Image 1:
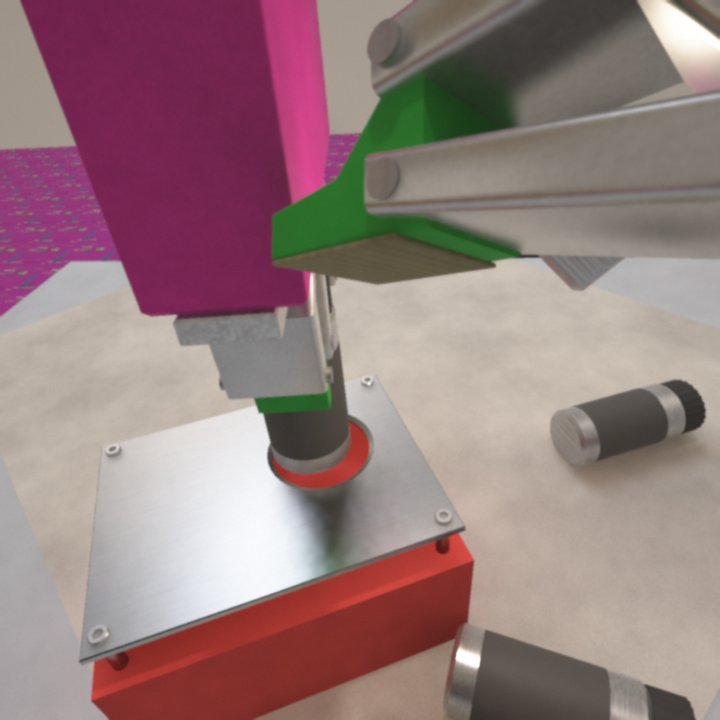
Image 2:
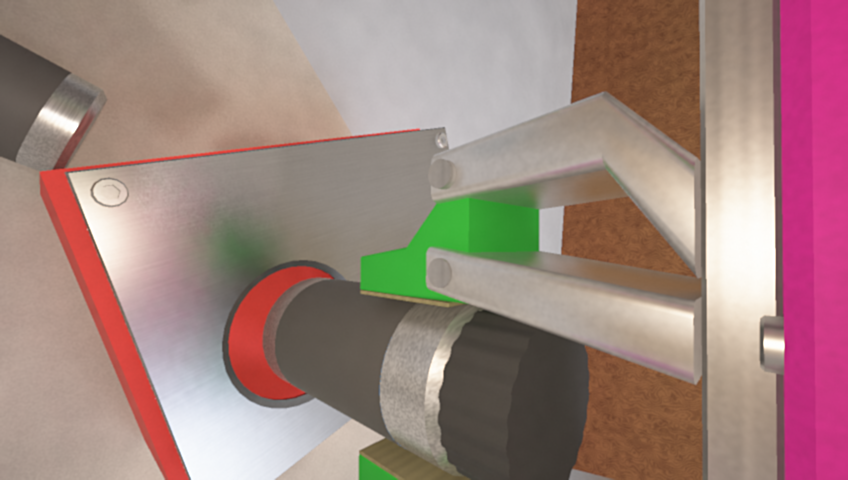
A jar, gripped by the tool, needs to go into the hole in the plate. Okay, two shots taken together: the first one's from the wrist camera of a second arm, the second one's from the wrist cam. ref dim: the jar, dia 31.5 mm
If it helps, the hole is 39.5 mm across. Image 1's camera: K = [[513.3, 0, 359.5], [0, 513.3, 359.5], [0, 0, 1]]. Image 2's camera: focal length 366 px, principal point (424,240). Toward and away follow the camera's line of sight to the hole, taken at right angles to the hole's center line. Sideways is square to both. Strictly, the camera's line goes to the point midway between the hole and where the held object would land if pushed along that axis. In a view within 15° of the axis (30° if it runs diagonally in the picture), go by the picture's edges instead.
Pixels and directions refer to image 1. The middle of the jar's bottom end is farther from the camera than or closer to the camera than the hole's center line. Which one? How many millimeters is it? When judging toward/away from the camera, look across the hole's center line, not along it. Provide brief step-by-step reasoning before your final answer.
Image 1: leading end at (312,447), hole at (320,447)
Image 2: leading end at (311,329), hole at (300,332)
Let g be the gap along the axis, d the offset away from image 1's camera, and s the offset to the right in image 1
s ≈ -3.0 mm
In image 1 it looks 0.7 mm out along the axis: 0.7 g + 0.72 d + 0.01 s = 0.7
In image 2 it looks -1.9 mm across the axis (down is positive): 0.81 d + 0.59 s = -1.9
Solving: g = 1.2 mm, d = -0.2 mm
=> 0.2 mm closer
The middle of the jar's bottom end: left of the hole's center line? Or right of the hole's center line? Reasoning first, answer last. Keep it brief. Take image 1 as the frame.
Leading end at (312,447), hole at (320,447)
Gap along the axis ≈ 1.2 mm
Pushed straight in, it lands at (313,449)
Its miss has a component of 7.6 px left
Scale that way ≈ 2.49 px/mm
Offset = 7.6 / 2.49 = 3.1 mm
=> left
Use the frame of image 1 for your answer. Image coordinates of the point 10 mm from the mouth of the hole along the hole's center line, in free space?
(317,429)
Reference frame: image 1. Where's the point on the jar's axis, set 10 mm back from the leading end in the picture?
(309,429)
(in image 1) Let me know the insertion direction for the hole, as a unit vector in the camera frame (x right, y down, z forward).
[0.07, 0.80, 0.60]
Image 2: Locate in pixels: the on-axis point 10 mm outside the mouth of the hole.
(318,338)
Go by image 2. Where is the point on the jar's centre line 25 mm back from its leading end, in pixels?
(361,344)
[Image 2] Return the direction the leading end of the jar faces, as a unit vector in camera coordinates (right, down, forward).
[-0.72, 0.01, 0.69]
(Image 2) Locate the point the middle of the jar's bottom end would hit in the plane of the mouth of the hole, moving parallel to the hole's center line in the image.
(309,328)
